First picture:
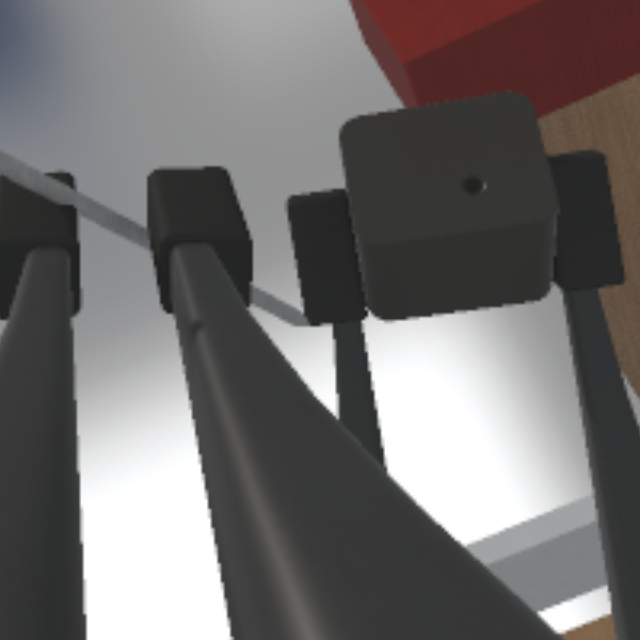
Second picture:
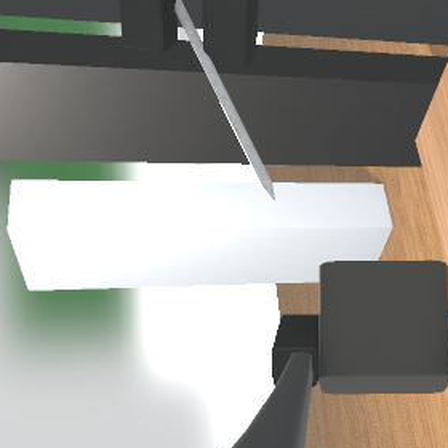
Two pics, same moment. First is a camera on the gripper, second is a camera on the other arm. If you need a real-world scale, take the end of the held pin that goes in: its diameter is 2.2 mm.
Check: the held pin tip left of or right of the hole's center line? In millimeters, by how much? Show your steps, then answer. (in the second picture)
Tip at [274, 199], hole at [397, 271]
Gap along the axis ≈ 7.6 mm
Pushed straight in, it lands at [273, 235]
Its miss has a component of 123.5 px left
Scale that way ≈ 4.77 px/mm
Offset = 123.5 / 4.77 = 25.9 mm
Answer: 25.9 mm left

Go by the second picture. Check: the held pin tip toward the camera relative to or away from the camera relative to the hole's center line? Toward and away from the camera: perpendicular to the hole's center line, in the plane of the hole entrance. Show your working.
The second picture: tip at [274, 199], hole at [397, 271]
The first picture: tip at [309, 324], hole at [473, 184]
Let g be the gap along the axis, d the offset away from the second picture's camera, and s the offset to the right in the second picture
s ≈ -25.9 mm
In the second picture it looks 15.0 mm out along the axis: 0.94 g - 0.33 d - 0.03 s = 15.0
In the first picture it looks -18.4 mm out along the axis: 0.51 g + 0.84 d + 0.17 s = -18.4
Solving: g = 7.7 mm, d = -21.3 mm
Answer: toward

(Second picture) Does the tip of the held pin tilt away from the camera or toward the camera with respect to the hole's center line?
away

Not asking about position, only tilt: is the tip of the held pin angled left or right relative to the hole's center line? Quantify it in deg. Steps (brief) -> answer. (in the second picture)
Tip at [274, 199]
30 mm back along its center line: [213, 76]
If it were straight, that would be at [277, 68]
The difference has a component of 63.0 px left
At about 4.82 px/mm, that's 63.0 / 4.82 = 13.1 mm
Its tail end leans asin(13.1 / 30) = 26° that way, so its tip points right
Answer: 26 degrees right
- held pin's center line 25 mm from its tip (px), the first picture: [201, 268]
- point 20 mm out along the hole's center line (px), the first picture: [471, 106]
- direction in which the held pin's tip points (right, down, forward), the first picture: [0.65, 0.36, 0.67]
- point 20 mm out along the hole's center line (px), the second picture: [395, 190]
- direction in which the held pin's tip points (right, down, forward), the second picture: [0.44, 0.88, -0.20]
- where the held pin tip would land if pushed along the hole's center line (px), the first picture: [314, 348]

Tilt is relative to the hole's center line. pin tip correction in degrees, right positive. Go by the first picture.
-25

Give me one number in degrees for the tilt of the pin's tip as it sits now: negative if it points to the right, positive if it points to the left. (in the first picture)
-25°

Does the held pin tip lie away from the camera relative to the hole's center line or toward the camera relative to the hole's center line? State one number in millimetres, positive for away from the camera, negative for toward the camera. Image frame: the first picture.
-23.4

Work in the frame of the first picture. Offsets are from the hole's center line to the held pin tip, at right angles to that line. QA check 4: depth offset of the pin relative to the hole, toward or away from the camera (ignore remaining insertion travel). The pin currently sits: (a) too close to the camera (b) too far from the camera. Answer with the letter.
a
